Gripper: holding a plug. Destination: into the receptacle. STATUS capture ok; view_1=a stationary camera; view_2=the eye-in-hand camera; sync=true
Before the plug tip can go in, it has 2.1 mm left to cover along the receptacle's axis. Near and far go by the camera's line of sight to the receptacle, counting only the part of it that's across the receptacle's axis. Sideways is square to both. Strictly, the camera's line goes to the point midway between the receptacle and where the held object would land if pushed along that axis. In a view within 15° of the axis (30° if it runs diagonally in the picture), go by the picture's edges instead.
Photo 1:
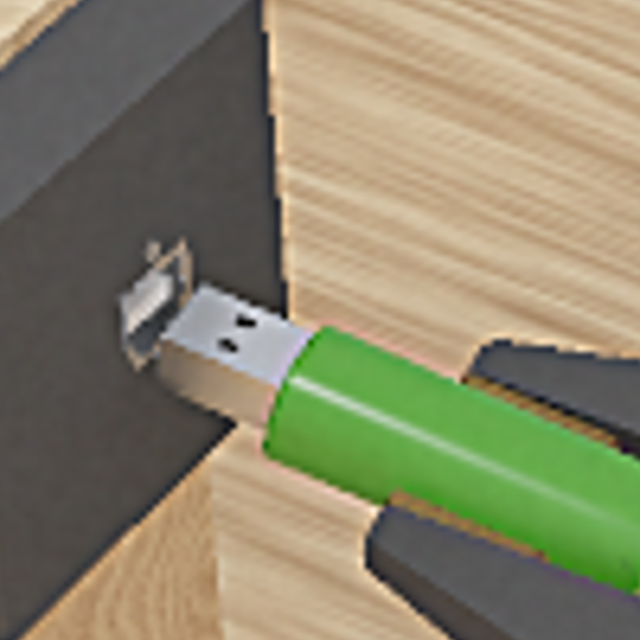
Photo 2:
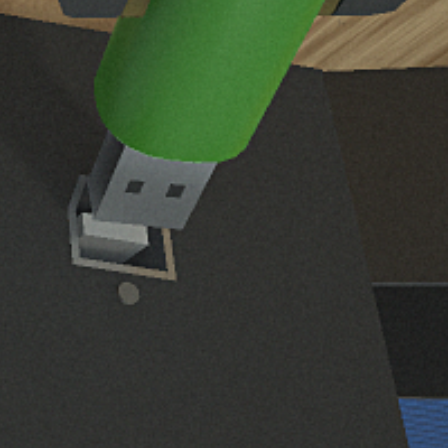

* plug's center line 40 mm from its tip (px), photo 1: (574, 512)
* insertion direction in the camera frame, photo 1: [-0.89, -0.31, 0.34]
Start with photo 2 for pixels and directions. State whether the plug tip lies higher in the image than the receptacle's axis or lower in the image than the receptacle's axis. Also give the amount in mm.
higher, 1.5 mm
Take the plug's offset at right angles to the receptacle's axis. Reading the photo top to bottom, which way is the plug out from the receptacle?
Toward the top
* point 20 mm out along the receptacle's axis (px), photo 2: (235, 134)
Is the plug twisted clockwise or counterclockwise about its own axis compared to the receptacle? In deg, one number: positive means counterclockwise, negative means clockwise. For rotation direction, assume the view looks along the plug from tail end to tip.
-2.2
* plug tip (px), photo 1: (174, 337)
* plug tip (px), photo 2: (130, 195)
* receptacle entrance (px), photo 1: (156, 308)
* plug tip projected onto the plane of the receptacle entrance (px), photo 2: (120, 203)
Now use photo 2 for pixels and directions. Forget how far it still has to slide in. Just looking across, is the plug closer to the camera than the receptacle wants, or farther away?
farther away
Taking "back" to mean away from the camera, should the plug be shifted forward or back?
forward
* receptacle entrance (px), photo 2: (119, 225)
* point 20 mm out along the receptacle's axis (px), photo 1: (339, 380)
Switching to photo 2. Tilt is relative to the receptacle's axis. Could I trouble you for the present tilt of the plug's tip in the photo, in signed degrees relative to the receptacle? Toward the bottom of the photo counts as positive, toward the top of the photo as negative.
+16.4°
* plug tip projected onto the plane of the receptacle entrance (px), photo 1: (155, 330)
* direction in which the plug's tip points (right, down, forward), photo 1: [-0.92, -0.39, 0.07]
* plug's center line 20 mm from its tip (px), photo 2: (197, 48)
